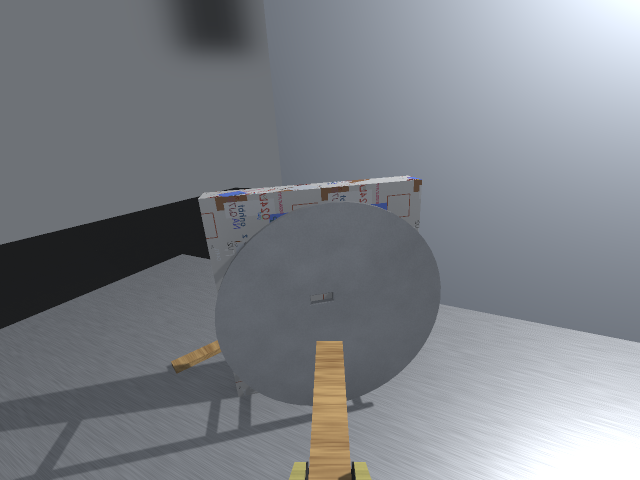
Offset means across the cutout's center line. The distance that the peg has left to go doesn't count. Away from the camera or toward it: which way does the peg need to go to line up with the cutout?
toward
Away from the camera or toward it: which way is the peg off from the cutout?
away
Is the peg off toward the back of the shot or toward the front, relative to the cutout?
Toward the back
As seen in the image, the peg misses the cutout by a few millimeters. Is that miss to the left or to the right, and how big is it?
To the left, 5.4 mm
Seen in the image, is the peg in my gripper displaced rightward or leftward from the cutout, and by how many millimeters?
Leftward, 5.4 mm
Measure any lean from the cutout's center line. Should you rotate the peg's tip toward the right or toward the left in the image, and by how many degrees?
Toward the left, 13°
